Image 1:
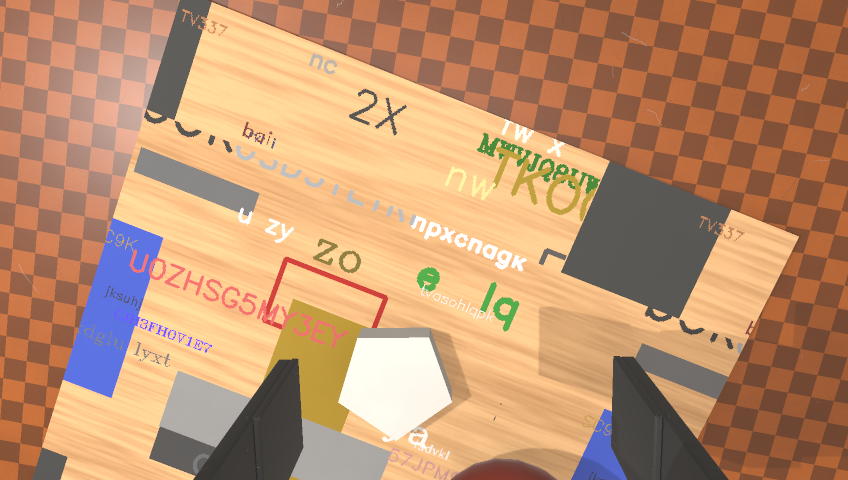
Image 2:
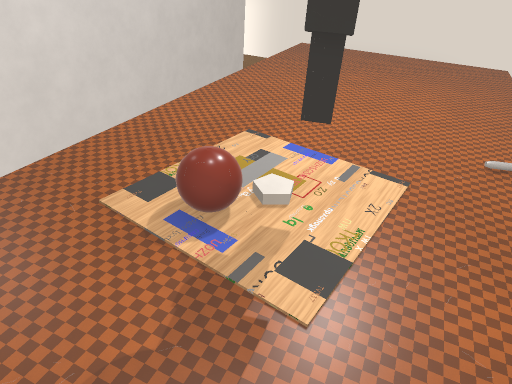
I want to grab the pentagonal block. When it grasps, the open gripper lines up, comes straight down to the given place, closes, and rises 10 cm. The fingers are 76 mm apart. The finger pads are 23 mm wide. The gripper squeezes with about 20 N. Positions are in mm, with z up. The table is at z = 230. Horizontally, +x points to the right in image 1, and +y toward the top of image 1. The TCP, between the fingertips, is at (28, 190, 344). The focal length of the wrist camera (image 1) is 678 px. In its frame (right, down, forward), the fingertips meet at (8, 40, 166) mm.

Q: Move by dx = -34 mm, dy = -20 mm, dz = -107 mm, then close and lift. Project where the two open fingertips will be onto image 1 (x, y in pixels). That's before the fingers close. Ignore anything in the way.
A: (276, 340) and (462, 338)

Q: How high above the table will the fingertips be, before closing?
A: 8 mm

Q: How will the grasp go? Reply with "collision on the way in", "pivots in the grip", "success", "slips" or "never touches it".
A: success

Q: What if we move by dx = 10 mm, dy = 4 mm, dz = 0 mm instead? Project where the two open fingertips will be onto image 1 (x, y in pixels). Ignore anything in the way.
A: (342, 388) and (656, 386)
